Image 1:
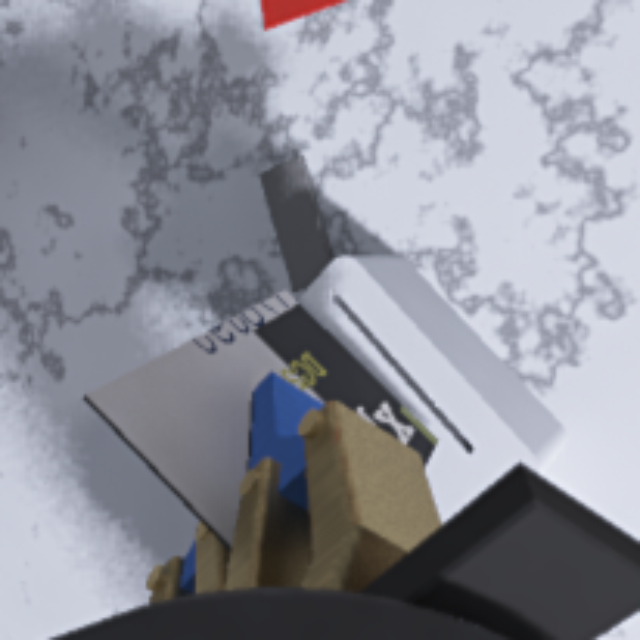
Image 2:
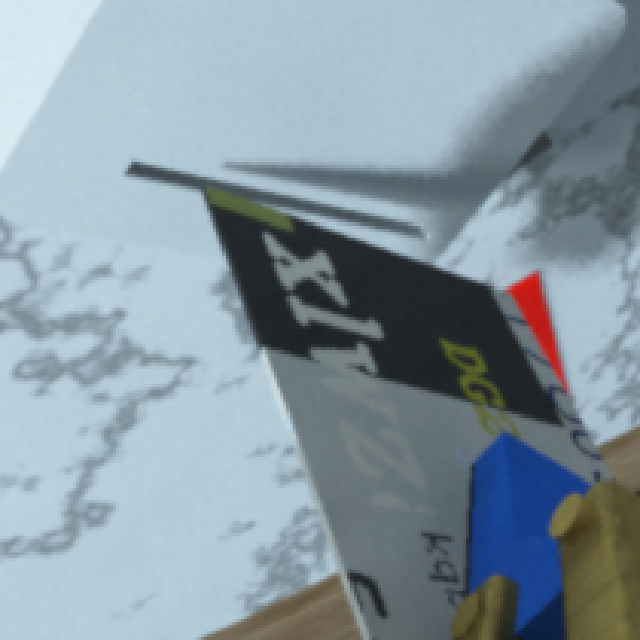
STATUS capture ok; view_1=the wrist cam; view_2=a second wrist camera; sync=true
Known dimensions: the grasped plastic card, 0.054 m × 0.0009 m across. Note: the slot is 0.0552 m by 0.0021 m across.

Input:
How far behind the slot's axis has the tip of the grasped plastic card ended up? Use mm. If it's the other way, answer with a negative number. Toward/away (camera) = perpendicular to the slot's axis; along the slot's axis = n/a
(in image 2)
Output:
3

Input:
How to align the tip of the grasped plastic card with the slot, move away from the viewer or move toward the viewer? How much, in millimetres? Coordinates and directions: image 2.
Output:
Toward, 3 mm

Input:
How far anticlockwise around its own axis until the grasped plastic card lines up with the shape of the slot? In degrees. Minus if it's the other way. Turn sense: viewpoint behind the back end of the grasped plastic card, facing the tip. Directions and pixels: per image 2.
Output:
0

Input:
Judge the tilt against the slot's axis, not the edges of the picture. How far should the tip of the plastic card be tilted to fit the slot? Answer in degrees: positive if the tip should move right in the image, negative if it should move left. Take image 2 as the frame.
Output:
-6°

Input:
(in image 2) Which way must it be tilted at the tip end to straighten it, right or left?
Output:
left

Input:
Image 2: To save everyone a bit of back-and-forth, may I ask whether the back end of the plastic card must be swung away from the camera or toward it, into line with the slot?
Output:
Away

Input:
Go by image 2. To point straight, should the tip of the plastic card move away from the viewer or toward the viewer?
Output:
toward
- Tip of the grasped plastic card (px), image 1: (360, 364)
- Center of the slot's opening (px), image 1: (398, 369)
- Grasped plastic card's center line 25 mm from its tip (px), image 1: (329, 396)
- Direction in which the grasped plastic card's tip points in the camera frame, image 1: [0.37, -0.24, 0.90]
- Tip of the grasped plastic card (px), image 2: (371, 245)
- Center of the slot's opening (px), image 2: (297, 205)
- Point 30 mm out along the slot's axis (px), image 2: (394, 362)
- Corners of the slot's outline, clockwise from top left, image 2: (135, 162), (432, 230), (424, 239), (127, 175)
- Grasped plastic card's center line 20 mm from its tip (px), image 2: (417, 344)
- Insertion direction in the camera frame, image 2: [-0.50, -0.74, 0.46]
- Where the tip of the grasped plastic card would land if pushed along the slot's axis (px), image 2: (339, 197)
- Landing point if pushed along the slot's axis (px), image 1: (376, 360)

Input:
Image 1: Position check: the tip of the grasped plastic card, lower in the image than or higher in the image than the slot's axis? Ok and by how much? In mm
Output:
Higher, 4 mm

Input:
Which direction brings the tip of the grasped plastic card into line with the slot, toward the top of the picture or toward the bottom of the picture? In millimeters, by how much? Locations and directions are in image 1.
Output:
Down, 4 mm
